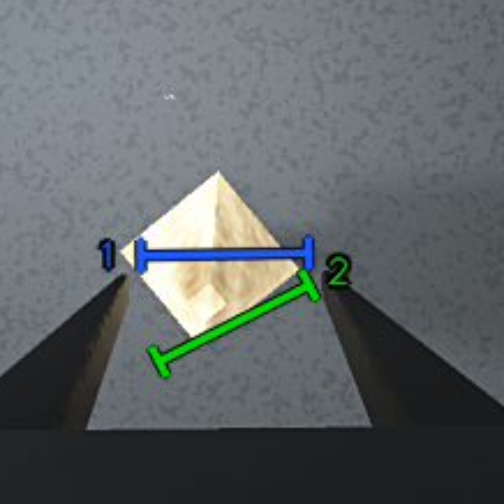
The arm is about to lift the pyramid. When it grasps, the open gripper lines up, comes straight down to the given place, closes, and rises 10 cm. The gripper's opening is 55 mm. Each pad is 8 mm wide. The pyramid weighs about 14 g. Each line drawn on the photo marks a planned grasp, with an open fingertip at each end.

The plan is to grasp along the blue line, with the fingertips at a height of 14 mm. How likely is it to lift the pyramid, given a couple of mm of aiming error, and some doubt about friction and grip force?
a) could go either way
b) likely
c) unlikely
c
